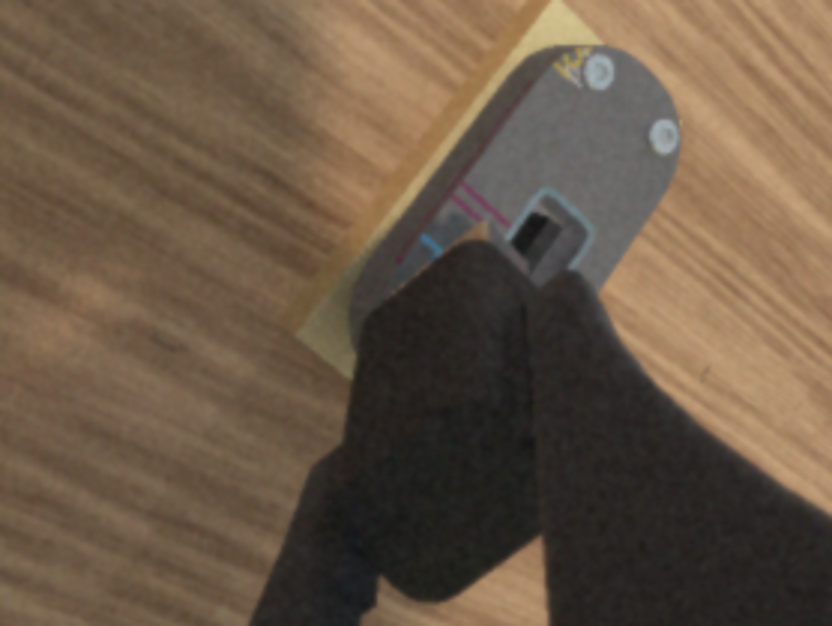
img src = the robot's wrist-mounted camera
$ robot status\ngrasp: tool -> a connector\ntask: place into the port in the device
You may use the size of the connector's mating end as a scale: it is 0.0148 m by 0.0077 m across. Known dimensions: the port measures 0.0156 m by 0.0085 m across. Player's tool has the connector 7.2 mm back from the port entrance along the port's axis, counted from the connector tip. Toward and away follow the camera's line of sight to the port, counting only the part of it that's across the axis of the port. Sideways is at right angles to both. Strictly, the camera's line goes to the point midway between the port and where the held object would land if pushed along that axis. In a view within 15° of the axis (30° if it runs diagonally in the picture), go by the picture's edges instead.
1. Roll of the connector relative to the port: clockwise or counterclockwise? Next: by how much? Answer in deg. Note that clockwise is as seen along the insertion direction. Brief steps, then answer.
Across its tip, its midline runs from (406, 322) to (508, 241)
Matched to the port, that would run from (409, 325) to (505, 238)
So it's rolled about 4° clockwise
Final answer: clockwise, 4°
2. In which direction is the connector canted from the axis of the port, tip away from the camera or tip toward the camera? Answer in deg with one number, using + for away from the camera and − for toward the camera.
14
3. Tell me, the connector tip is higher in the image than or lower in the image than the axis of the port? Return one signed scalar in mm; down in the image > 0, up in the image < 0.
5.4
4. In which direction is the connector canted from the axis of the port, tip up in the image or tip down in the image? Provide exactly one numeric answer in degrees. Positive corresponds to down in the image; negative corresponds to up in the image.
-26
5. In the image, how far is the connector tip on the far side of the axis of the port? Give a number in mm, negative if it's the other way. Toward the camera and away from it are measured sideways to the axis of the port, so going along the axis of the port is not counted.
-11.9
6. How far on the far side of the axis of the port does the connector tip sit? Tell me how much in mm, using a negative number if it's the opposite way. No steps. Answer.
-11.9
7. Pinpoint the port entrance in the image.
(532, 264)
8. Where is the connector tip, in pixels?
(457, 282)
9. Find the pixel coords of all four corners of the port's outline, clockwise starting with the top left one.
(545, 190), (591, 232), (518, 339), (469, 297)
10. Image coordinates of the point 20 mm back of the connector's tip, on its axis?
(455, 399)
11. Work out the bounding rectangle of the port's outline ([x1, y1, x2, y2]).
[469, 190, 591, 339]
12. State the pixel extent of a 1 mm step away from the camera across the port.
7.3
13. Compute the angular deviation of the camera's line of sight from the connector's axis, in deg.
30°
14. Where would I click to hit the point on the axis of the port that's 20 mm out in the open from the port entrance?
(624, 304)
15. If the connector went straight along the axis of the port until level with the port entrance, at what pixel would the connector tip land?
(431, 268)
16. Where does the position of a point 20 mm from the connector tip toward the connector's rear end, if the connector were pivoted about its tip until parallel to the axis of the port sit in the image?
(546, 330)
